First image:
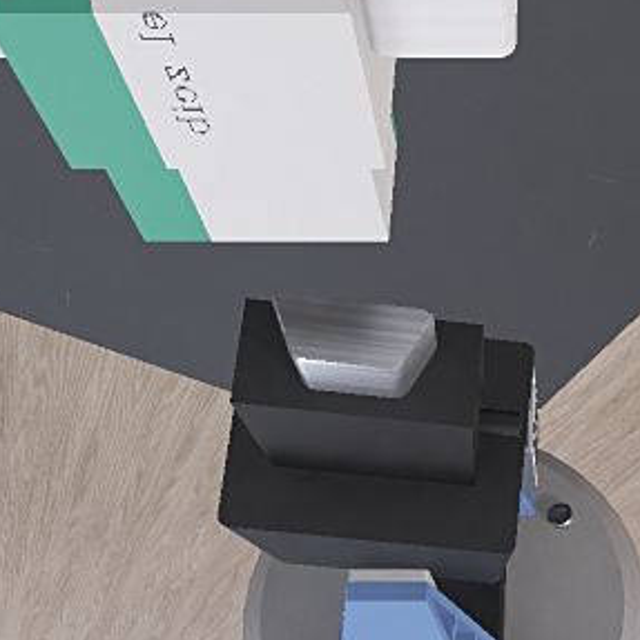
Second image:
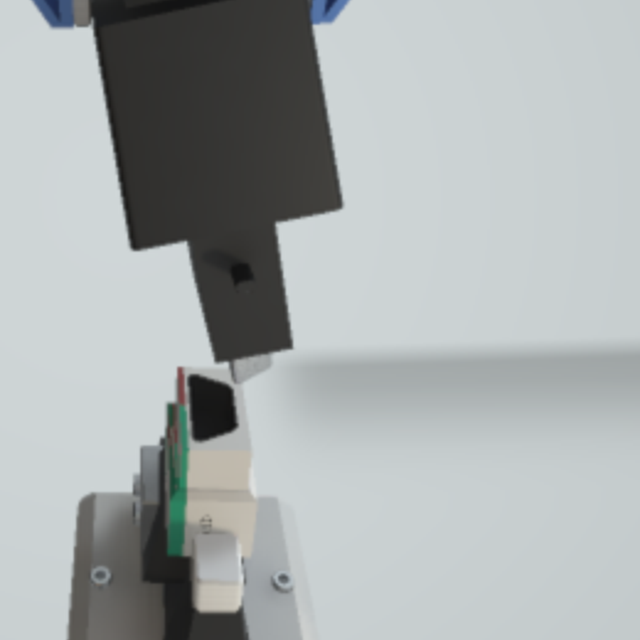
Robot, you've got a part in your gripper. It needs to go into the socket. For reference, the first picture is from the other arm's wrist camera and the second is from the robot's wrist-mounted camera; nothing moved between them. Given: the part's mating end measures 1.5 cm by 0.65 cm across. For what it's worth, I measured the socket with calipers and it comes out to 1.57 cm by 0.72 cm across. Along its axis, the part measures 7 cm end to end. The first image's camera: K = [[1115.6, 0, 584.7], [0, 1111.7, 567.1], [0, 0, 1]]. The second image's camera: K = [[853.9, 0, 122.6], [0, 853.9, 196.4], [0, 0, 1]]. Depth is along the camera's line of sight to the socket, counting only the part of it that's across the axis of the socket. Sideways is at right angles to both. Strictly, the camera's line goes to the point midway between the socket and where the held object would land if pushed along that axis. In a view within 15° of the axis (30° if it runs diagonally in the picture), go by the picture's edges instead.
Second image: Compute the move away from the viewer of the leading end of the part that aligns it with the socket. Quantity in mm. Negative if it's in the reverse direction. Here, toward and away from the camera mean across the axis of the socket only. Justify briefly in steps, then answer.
The second image: tip at (246, 353), socket at (212, 406)
The first image: tip at (349, 332), socket at (274, 187)
Let g be the gap along the axis, d the offset away from the second image's camera, and s the offset to the right in the second image
s ≈ 4.7 mm
In the second image it looks 8.5 mm out along the axis: 0.73 g + 0.68 d - 0.01 s = 8.5
In the first image it looks 1.9 mm across the axis (right is positive): -0.97 d - 0.22 s = 1.9
Solving: g = 14.5 mm, d = -3.0 mm
Answer: 3.0
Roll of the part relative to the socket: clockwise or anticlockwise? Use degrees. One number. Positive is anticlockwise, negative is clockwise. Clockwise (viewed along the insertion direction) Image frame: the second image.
4
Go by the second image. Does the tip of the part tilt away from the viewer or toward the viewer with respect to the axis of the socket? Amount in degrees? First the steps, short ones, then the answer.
If it were straight, the part would be seen about 51° from end-on
It's seen about 55° from end-on
Its tail end leans 55 - 51 = 4° away from the viewer, so its tip points toward the viewer
Answer: 4° toward
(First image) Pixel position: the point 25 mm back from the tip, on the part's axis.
(375, 418)
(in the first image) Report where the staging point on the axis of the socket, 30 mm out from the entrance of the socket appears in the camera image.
(346, 383)
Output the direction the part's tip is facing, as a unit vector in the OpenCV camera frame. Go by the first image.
[0.08, -0.19, -0.98]
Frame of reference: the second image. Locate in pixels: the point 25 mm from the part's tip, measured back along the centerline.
(222, 209)
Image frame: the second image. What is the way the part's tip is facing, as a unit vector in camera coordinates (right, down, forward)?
[0.20, 0.89, 0.40]
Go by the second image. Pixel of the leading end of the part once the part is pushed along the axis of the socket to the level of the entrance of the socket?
(239, 423)
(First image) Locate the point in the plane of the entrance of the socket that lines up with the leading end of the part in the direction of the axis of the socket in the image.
(314, 227)
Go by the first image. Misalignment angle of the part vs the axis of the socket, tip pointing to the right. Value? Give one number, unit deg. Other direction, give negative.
0
